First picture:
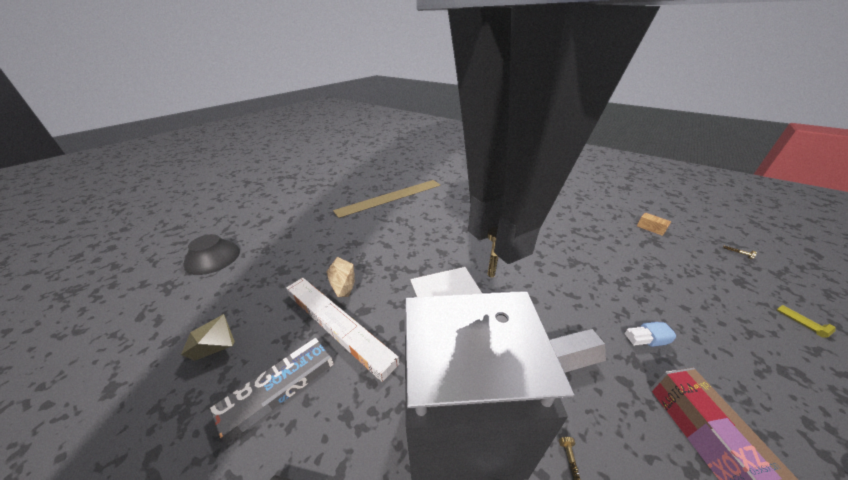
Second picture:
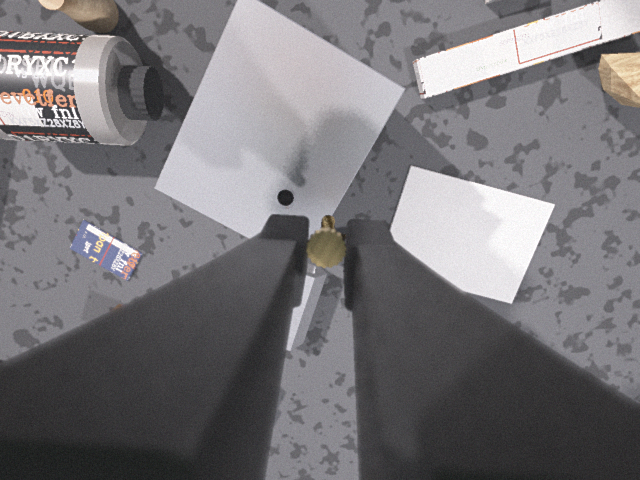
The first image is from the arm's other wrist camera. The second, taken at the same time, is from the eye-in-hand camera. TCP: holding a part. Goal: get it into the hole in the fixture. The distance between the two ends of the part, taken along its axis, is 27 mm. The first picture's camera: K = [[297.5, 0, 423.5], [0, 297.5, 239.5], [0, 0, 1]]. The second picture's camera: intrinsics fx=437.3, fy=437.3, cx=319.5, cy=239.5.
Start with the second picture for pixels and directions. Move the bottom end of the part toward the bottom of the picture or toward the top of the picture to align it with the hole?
Up

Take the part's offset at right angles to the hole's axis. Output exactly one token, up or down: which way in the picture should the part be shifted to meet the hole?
up

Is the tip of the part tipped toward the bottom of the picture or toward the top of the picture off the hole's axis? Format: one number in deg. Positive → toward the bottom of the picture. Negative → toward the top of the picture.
0

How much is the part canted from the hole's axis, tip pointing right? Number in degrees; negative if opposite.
0
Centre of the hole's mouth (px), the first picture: (502,317)
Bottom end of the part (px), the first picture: (491,275)
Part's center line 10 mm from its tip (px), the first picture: (493,260)
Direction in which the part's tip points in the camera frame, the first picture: [0.01, 0.80, 0.60]
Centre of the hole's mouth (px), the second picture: (285,198)
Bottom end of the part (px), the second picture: (328,220)
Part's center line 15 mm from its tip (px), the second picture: (327,235)
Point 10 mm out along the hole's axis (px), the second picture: (281,205)
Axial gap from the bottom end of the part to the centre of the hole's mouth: 16 mm
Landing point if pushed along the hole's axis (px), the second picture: (328,208)
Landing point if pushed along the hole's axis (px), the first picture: (487,296)
